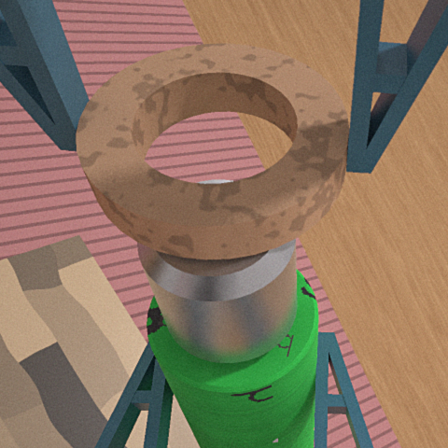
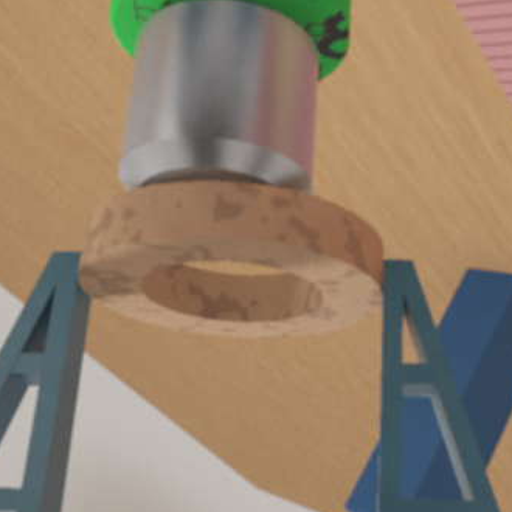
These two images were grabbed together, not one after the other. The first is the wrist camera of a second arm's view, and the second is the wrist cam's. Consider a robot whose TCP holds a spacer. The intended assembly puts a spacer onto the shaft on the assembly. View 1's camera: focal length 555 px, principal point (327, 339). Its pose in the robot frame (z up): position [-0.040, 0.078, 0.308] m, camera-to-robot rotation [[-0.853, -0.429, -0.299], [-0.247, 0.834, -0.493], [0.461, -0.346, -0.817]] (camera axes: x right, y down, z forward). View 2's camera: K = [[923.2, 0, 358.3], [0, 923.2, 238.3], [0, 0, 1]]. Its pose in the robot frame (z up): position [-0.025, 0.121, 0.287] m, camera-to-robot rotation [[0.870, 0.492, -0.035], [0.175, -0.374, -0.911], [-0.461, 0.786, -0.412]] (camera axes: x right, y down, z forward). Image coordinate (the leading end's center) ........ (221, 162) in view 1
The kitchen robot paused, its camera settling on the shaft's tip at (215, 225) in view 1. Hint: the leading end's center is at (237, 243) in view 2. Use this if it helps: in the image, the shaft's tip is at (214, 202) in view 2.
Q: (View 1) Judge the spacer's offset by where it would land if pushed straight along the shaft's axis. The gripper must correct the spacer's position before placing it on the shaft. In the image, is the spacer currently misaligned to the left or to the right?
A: To the right
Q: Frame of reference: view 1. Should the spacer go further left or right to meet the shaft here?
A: left
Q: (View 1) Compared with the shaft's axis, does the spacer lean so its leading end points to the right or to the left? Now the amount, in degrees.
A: 0°
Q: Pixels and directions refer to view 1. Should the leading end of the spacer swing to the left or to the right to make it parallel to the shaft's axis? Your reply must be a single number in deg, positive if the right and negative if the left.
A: 0
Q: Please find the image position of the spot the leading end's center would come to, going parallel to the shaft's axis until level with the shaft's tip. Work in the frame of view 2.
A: (237, 242)
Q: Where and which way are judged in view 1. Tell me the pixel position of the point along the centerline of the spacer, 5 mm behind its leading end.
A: (216, 129)
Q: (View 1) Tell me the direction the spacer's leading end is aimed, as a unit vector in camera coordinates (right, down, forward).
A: [-0.04, 0.50, 0.87]
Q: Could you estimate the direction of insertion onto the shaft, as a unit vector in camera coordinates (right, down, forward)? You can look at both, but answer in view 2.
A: [0.03, -0.92, 0.38]
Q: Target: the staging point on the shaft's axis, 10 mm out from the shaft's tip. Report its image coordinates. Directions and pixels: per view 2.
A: (205, 299)
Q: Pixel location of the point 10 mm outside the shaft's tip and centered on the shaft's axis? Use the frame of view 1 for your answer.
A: (201, 158)
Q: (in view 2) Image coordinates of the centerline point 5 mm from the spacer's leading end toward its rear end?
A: (233, 287)
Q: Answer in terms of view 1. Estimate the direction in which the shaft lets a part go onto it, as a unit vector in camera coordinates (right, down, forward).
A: [-0.04, 0.50, 0.87]
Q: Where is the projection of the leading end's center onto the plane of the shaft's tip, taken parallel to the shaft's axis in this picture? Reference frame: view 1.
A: (221, 163)
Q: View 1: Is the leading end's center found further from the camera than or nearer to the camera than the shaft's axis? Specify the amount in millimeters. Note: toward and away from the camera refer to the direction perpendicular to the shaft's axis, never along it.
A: 10.1 mm further
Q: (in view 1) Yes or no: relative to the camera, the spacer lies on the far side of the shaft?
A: Yes
